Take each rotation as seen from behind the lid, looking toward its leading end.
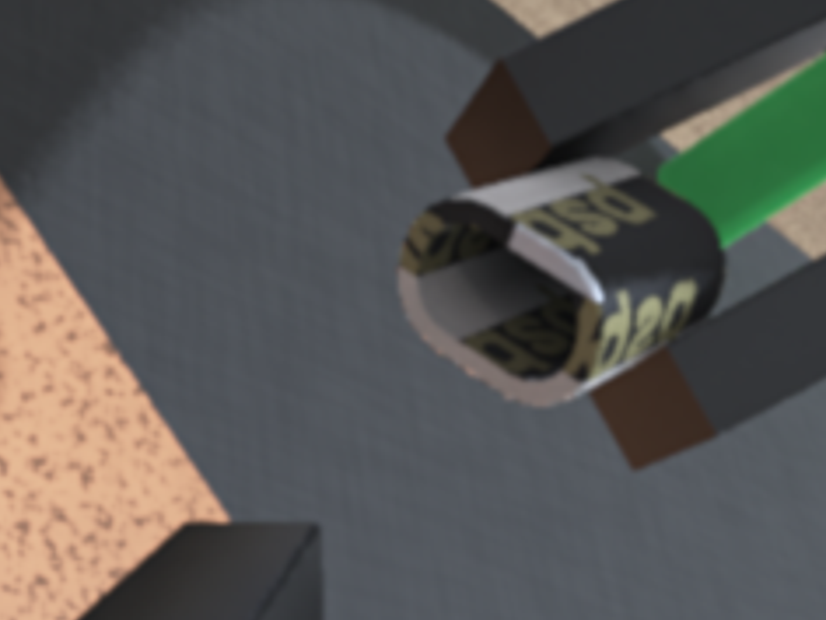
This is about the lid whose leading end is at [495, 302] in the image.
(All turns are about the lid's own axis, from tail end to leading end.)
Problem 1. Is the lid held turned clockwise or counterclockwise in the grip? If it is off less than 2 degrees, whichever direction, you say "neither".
clockwise
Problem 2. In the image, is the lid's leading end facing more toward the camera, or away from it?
toward
